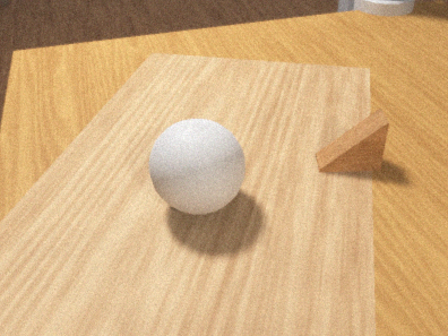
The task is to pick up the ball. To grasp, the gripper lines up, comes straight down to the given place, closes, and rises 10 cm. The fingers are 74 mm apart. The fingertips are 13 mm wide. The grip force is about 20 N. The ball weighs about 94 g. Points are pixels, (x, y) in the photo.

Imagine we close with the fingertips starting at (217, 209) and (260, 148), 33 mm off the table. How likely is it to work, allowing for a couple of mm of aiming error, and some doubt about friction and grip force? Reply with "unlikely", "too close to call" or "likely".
unlikely
